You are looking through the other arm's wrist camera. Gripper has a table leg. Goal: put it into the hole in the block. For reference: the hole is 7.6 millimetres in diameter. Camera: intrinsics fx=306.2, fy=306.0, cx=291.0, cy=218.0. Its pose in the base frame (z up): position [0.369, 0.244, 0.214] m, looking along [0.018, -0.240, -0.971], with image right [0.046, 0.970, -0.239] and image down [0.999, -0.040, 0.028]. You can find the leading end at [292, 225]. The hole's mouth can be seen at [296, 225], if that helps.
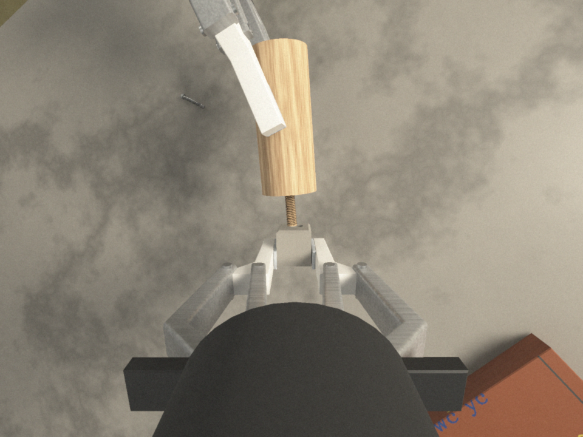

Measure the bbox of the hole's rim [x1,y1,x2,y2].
[289, 224, 302, 227]

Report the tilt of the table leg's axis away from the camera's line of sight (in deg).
77°

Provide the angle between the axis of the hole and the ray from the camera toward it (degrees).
79°

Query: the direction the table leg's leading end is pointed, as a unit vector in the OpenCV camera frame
[0.08, 0.98, 0.20]

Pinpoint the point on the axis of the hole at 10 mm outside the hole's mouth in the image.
[296, 209]

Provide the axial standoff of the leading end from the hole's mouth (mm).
2 mm

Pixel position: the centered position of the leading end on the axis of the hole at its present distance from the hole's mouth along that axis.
[296, 223]

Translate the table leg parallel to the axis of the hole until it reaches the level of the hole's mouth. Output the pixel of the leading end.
[292, 228]

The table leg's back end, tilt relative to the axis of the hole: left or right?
Left

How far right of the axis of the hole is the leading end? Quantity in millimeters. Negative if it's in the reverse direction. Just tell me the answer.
-2

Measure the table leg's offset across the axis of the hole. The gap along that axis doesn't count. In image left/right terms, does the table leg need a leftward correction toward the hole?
No

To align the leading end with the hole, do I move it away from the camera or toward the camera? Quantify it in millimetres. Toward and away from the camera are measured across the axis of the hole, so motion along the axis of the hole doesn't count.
Hard to tell from this view: probably between 0 mm and 14 mm away. I'd look again from closer, or from another side.

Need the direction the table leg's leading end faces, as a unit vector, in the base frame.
[0.98, -0.01, -0.19]

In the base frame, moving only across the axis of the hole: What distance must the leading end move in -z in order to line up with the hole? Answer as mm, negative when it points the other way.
+8

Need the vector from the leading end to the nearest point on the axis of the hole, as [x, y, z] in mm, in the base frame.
[-1.0, 0.7, -7.6]

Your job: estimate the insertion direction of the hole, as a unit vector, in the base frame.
[0.99, -0.08, -0.13]

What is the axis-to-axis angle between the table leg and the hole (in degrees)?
5°
